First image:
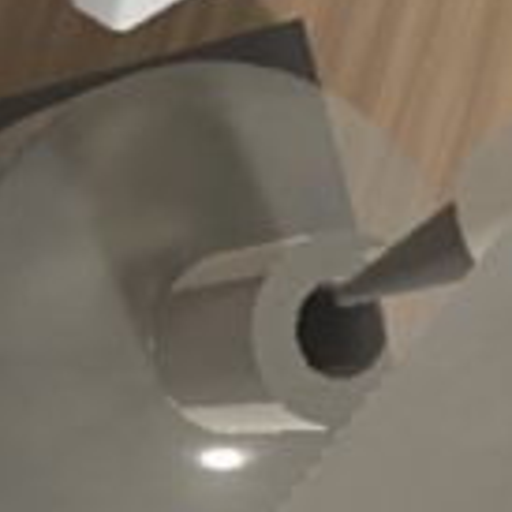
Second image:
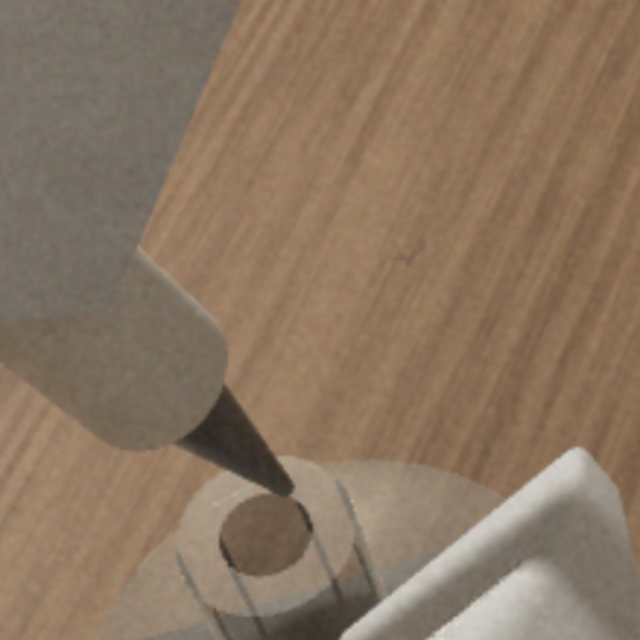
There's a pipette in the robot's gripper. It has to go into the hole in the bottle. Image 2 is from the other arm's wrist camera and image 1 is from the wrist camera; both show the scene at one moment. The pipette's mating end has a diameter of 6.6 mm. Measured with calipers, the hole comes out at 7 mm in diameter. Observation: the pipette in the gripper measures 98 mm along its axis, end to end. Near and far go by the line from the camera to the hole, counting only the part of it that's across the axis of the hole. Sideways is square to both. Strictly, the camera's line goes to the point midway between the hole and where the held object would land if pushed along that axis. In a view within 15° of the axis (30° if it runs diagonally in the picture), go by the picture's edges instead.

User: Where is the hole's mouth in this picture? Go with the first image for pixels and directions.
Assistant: (341, 327)
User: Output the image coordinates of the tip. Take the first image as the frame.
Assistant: (342, 295)
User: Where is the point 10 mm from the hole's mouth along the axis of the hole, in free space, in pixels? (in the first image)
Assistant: (398, 320)
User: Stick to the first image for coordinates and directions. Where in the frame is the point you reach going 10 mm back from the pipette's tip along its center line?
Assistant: (424, 258)
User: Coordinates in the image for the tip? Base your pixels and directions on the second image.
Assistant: (285, 487)
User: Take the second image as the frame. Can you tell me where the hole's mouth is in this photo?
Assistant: (265, 534)
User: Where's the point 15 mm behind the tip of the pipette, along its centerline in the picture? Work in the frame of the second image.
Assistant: (194, 410)
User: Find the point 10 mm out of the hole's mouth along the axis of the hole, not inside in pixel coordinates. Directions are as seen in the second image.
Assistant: (233, 463)
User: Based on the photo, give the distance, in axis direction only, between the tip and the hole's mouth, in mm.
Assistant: 9.2
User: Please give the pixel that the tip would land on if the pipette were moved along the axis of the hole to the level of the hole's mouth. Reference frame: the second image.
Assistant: (313, 552)
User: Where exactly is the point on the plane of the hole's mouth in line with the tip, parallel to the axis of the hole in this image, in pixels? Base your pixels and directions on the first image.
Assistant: (292, 303)
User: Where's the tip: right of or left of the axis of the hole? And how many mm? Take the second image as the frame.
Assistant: 2.7 mm right
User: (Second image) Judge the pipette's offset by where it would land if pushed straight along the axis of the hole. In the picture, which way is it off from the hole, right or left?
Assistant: right
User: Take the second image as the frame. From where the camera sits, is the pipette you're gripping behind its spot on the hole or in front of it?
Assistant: In front
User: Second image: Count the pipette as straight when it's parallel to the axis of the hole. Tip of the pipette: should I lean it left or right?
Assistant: Left.
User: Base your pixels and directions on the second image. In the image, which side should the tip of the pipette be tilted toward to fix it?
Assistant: Left
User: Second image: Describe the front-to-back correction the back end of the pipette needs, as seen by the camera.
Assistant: Leaning away from the camera
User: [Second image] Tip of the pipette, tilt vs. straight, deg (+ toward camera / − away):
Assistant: -5.0°
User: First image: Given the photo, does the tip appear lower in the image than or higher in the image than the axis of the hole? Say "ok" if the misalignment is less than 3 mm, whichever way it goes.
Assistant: ok
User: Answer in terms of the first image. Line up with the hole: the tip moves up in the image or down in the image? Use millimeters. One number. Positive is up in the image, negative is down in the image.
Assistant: -2.1
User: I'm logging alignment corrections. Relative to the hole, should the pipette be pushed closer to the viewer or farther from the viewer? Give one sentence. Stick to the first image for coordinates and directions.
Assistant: It should be pushed farther from the viewer.
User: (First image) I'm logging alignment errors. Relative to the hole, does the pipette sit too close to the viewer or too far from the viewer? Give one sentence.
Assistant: It sits too close to the viewer.
